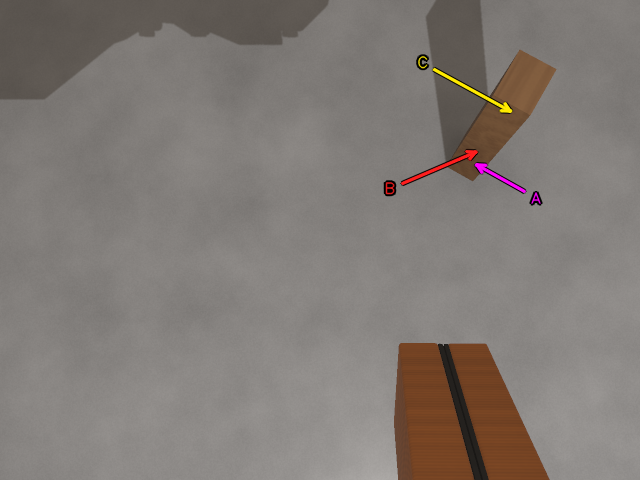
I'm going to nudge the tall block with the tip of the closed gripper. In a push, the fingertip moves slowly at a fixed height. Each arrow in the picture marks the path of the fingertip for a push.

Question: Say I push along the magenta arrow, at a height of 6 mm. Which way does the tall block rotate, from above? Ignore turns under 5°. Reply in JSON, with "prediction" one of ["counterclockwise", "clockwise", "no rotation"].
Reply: {"prediction": "clockwise"}
